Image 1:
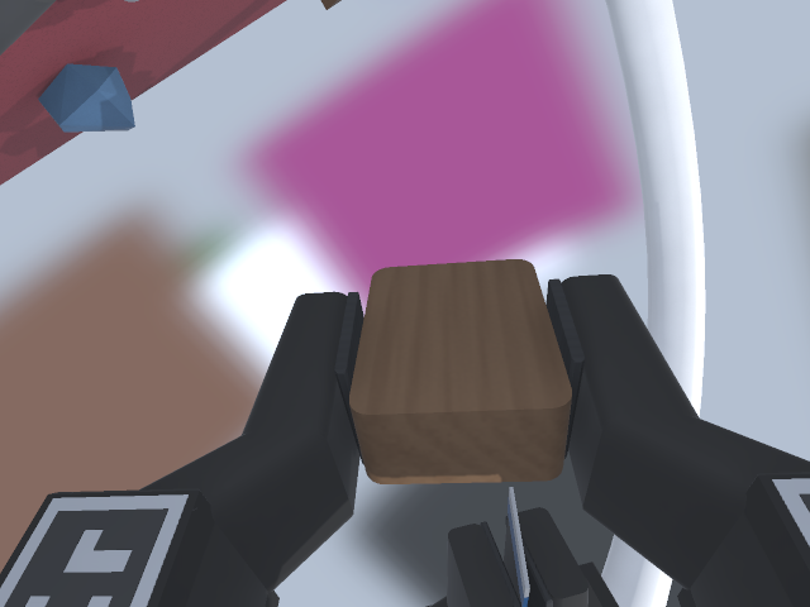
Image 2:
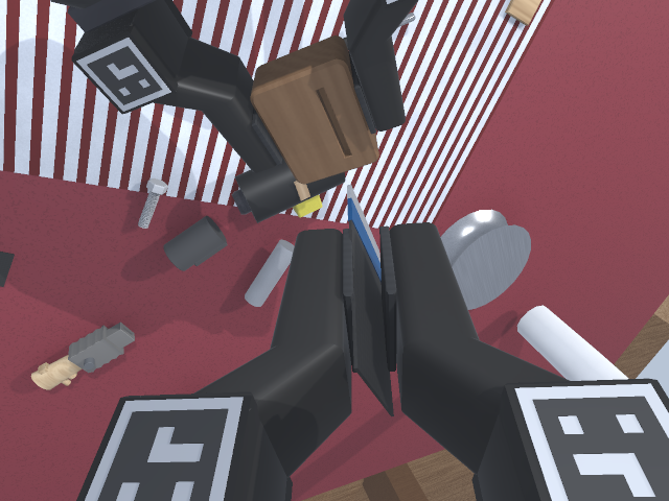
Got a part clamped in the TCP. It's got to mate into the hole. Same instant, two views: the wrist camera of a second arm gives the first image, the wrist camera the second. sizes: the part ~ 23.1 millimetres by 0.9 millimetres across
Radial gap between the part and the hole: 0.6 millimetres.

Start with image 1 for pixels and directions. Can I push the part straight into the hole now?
No. Move the part 6.2 mm to the left. Then push it straight in.

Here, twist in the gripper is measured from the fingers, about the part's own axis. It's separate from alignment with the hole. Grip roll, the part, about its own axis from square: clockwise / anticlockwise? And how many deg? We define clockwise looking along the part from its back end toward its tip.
14° anticlockwise
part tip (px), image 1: (518, 533)
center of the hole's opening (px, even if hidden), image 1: (489, 394)
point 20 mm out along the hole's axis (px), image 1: (489, 465)
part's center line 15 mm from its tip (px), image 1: (514, 566)
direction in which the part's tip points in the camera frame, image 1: [-0.07, -0.80, -0.59]
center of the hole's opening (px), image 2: (334, 125)
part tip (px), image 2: (364, 221)
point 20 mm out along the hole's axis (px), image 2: (337, 166)
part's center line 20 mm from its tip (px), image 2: (369, 295)
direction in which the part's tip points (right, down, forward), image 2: [0.00, -0.77, 0.63]
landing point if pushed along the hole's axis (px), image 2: (353, 116)
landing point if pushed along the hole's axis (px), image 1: (525, 395)
